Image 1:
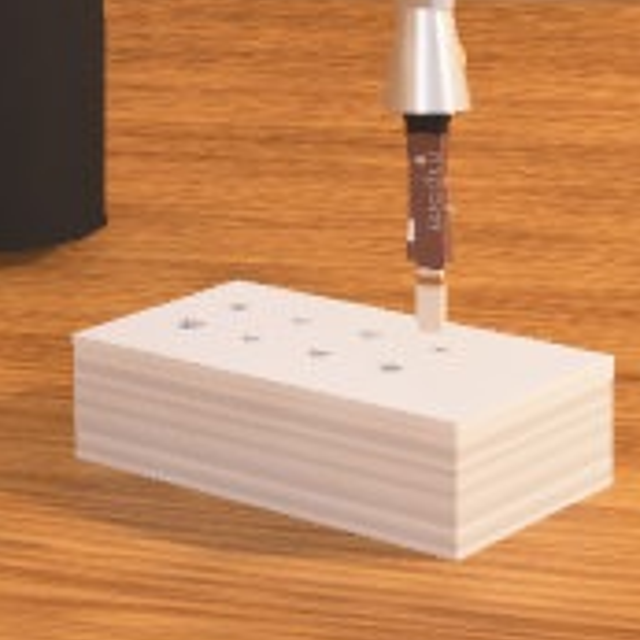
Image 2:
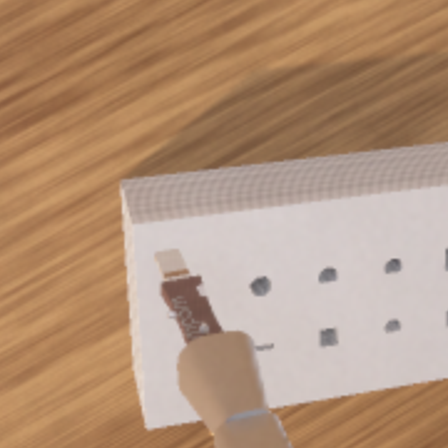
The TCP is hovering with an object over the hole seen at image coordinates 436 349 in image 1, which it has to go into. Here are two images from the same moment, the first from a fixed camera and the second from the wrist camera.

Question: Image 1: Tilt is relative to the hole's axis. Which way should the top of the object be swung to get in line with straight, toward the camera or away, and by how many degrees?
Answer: Toward the camera, 7°
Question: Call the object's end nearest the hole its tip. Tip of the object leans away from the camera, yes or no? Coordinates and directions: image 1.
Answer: No
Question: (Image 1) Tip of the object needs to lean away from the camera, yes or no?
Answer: Yes
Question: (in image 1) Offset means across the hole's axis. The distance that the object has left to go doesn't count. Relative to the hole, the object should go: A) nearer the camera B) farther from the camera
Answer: B
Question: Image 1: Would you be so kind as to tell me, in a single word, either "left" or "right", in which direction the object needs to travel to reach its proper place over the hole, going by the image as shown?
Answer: right
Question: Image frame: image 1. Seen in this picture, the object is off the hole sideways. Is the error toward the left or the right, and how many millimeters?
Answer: Toward the left, 0.9 mm
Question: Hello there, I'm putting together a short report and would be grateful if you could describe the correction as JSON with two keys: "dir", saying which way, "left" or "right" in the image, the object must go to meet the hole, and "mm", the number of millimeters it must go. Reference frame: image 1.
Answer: {"dir": "right", "mm": 0.9}
